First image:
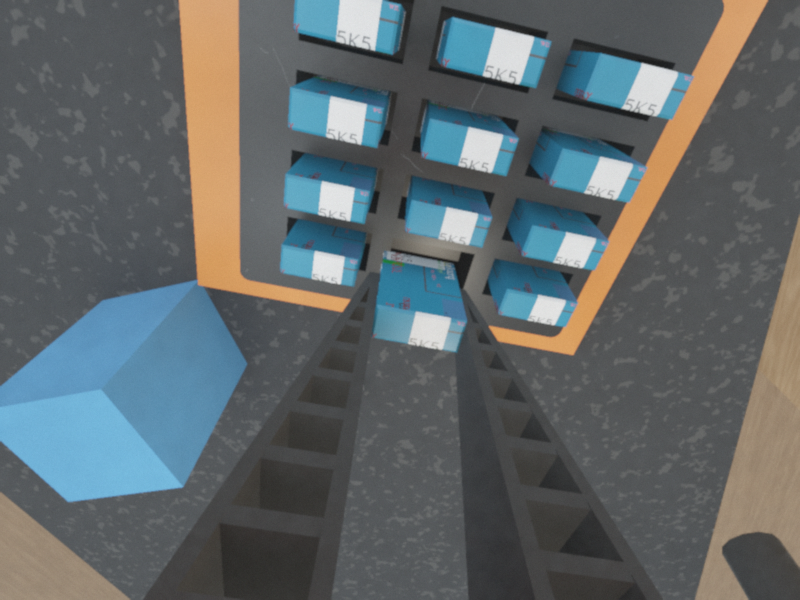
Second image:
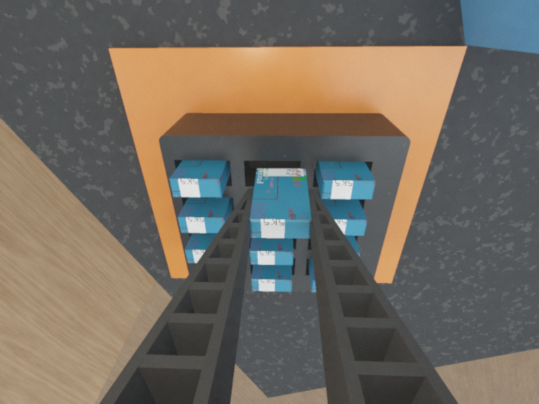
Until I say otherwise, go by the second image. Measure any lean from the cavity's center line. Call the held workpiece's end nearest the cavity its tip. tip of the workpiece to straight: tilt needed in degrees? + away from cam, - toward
+5°

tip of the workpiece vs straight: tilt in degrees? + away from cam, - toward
-5°

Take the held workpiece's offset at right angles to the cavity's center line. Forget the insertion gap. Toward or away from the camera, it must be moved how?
Away from the camera

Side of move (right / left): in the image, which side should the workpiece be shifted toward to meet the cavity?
Left

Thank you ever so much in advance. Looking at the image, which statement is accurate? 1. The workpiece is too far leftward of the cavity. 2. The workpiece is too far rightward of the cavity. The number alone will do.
2

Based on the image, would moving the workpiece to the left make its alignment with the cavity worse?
No
